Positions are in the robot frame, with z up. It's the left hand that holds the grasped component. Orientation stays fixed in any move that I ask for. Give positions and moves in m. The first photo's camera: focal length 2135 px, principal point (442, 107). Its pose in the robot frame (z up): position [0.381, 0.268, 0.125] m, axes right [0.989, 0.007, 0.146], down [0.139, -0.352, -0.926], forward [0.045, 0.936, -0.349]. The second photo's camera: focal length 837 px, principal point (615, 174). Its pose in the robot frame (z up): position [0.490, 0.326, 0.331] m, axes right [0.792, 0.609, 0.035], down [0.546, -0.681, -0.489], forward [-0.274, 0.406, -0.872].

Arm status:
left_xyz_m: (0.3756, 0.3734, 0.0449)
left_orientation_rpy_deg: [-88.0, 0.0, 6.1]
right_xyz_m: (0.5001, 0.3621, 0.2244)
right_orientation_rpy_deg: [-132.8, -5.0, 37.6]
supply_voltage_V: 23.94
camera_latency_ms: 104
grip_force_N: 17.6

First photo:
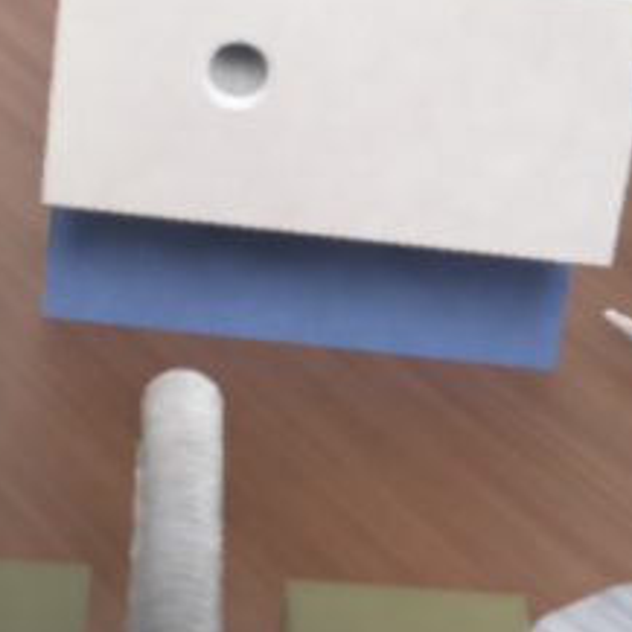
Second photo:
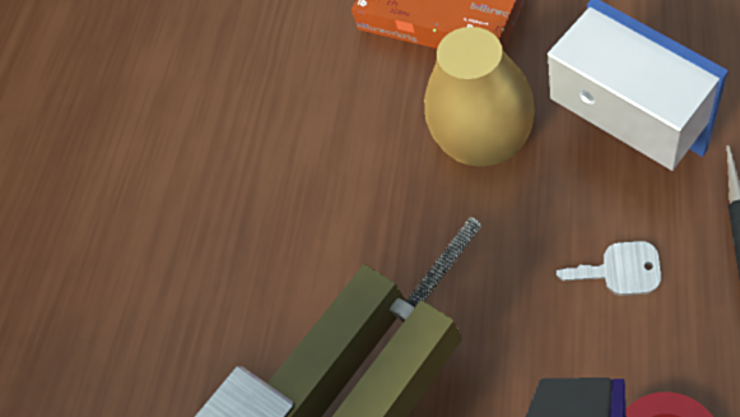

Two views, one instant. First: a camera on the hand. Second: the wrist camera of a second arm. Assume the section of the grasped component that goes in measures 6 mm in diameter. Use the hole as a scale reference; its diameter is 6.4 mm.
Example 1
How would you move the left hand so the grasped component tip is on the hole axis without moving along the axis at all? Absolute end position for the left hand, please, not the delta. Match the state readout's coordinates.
(0.3773, 0.3735, 0.0456)
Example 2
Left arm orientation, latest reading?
[-88.0, 0.0, 6.1]
